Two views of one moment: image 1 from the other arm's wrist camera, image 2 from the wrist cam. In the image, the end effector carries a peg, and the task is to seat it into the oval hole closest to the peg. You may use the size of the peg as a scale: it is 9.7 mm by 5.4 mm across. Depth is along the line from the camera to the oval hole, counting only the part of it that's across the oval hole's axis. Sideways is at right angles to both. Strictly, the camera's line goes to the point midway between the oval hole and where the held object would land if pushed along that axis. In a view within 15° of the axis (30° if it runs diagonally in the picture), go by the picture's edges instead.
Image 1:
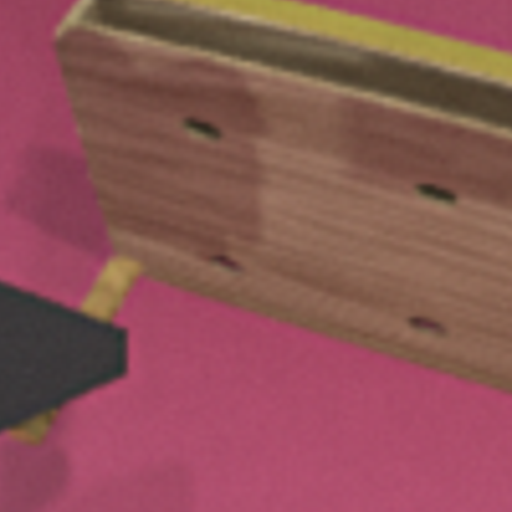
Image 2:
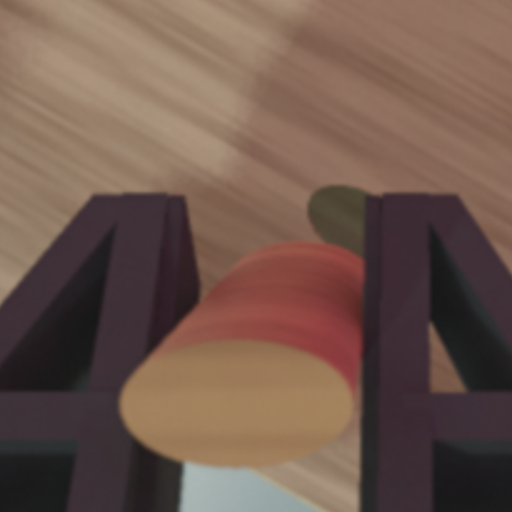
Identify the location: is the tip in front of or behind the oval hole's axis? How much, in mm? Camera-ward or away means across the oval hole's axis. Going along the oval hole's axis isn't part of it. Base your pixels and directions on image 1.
2 mm in front
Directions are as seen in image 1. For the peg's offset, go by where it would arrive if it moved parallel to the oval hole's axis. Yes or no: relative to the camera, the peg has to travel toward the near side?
No
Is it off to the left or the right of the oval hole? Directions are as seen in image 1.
right
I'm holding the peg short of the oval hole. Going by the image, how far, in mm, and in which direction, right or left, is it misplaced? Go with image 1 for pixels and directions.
2 mm, right
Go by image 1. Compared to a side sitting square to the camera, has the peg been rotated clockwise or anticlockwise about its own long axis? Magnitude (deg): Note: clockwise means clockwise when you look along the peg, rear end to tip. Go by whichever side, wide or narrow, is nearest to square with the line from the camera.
Can't tell exactly from this view: probably between 51° clockwise and 2° clockwise. I'd look again from closer, or from another side.
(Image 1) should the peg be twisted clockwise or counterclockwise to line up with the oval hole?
clockwise
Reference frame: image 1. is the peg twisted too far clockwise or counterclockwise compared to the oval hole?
counterclockwise
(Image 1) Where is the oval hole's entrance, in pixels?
(200,130)
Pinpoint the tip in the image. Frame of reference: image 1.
(124,266)
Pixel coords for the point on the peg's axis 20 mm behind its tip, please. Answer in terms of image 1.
(79,342)
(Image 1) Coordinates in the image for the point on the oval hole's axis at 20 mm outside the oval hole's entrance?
(161,193)
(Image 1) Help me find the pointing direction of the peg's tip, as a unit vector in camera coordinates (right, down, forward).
[0.36, -0.75, 0.55]
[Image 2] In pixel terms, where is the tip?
(300,281)
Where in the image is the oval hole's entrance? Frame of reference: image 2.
(360,226)
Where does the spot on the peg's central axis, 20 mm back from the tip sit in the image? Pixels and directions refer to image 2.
(278,324)
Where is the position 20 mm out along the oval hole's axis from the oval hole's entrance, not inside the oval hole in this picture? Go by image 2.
(353,248)
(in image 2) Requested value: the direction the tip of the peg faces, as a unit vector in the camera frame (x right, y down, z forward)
[0.00, 0.03, 1.00]
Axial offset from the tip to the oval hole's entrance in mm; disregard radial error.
42 mm
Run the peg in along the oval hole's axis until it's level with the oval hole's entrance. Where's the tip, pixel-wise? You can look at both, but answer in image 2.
(328,227)
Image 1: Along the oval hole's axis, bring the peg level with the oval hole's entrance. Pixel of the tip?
(209,128)
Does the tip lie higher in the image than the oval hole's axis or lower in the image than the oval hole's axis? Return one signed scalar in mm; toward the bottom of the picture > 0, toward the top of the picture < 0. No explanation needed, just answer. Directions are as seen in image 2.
0
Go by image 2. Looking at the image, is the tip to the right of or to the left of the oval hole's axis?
Left
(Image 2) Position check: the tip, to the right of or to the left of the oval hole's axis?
Left
